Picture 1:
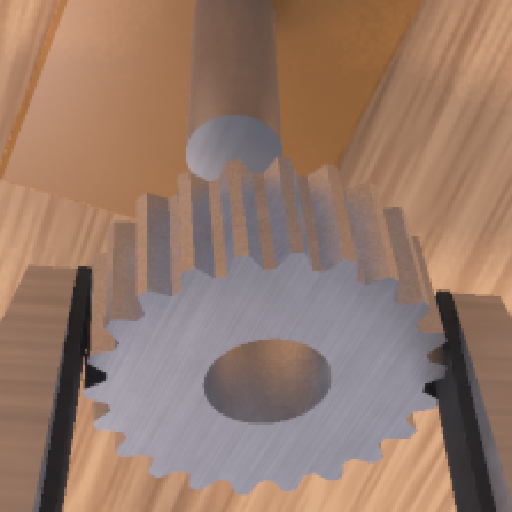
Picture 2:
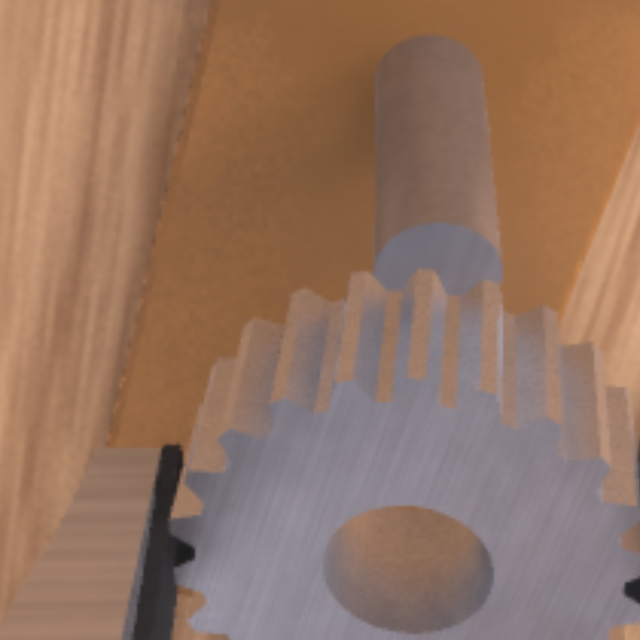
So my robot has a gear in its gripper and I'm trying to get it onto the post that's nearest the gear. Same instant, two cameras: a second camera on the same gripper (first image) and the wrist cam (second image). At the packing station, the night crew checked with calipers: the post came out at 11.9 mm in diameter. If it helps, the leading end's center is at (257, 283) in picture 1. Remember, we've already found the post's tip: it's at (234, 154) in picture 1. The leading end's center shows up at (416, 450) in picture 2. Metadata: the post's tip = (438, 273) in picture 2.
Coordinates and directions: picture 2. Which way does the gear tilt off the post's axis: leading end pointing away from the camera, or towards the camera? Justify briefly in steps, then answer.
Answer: Leading end at (416, 450)
10 mm back along its center line: (409, 546)
If it were straight, that would be at (419, 553)
The difference has a component of 6.6 px towards the camera
At about 9.26 px/mm, that's 6.6 / 9.26 = 0.7 mm
Its back end leans asin(0.7 / 10) = 4° that way, so its leading end points away from the camera
Answer: Away

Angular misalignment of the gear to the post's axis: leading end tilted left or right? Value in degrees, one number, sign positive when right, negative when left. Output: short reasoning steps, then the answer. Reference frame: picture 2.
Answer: Leading end at (416, 450)
10 mm back along its center line: (409, 546)
If it were straight, that would be at (419, 553)
The difference has a component of 9.8 px left
At about 13.38 px/mm, that's 9.8 / 13.38 = 0.7 mm
Its back end leans asin(0.7 / 10) = 4° that way, so its leading end points right
Answer: 4

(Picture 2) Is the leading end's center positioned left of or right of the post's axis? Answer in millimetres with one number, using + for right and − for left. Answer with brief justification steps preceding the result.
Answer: Leading end at (416, 450), post at (438, 273)
Gap along the axis ≈ 21.2 mm
Pushed straight on, it lands at (412, 274)
Its miss has a component of 26.1 px left
Scale that way ≈ 10.86 px/mm
Offset = 26.1 / 10.86 = 2.4 mm
Answer: -2.4

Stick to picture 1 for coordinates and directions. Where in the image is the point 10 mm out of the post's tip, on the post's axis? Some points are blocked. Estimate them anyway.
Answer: (234, 210)

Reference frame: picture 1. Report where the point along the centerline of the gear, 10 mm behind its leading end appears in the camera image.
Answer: (265, 362)

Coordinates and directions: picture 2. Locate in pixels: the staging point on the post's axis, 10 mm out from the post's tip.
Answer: (442, 351)

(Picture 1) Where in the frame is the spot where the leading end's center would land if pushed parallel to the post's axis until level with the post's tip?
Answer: (253, 155)
